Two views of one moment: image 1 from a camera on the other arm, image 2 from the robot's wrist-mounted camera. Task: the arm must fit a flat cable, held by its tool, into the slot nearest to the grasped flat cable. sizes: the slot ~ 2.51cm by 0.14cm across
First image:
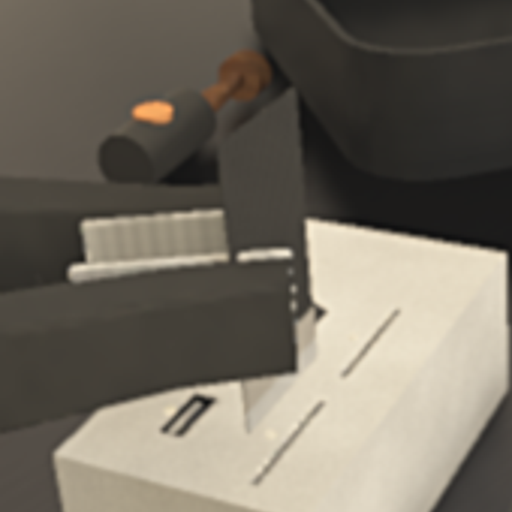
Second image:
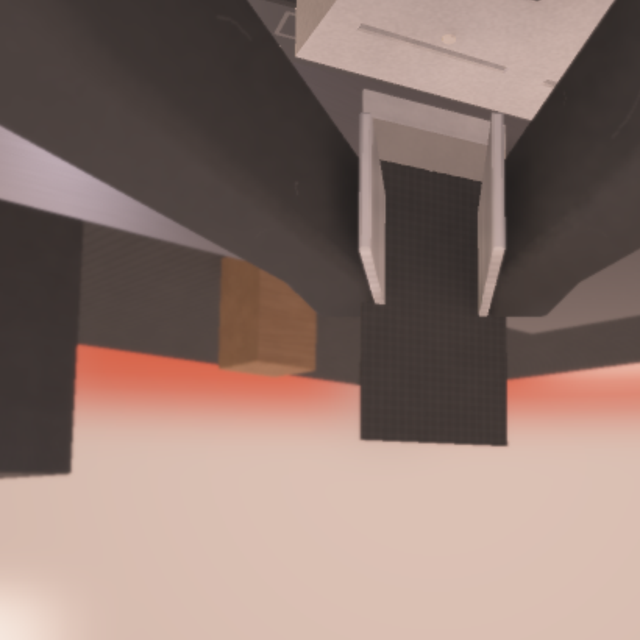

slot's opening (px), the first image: (289, 439)
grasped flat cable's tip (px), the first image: (283, 393)
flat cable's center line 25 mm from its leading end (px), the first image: (271, 262)
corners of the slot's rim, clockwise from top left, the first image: (319, 398), (326, 400), (257, 484), (249, 482)
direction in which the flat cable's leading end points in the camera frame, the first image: [0.06, 0.91, 0.41]
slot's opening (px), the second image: (436, 49)
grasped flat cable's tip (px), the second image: (436, 108)
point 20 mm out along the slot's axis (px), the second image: (436, 176)
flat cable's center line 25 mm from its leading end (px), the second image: (436, 270)
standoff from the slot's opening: 9 mm
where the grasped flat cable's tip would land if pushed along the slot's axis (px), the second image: (437, 49)
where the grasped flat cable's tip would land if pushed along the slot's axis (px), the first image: (288, 439)

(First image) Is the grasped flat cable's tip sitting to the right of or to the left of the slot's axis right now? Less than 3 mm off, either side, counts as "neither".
neither

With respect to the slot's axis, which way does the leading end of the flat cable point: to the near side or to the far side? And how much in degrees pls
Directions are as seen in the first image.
0°

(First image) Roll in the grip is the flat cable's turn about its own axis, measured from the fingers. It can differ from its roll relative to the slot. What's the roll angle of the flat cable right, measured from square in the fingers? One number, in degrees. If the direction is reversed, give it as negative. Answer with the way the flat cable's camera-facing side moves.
-29

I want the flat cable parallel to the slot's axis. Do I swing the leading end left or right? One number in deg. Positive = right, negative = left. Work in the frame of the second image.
0
